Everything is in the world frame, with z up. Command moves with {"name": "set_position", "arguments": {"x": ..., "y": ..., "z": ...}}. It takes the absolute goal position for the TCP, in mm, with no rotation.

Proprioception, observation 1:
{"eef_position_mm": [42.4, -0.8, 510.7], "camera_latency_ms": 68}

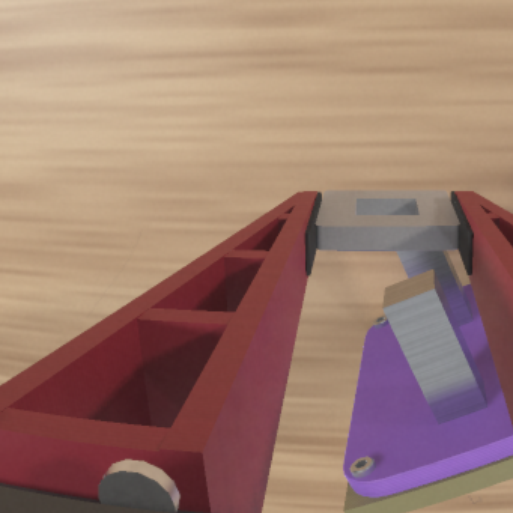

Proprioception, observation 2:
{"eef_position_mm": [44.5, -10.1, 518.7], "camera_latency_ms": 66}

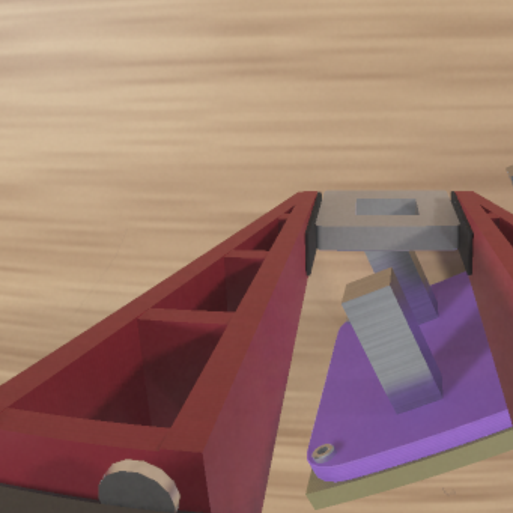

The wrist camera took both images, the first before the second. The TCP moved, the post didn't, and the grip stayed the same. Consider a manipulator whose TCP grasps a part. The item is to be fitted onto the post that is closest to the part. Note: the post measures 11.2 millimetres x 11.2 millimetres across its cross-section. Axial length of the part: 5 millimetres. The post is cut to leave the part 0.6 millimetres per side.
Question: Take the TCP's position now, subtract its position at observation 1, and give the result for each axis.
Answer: [2.1, -9.3, 8.0]

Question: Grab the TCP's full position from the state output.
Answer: [44.5, -10.1, 518.7]
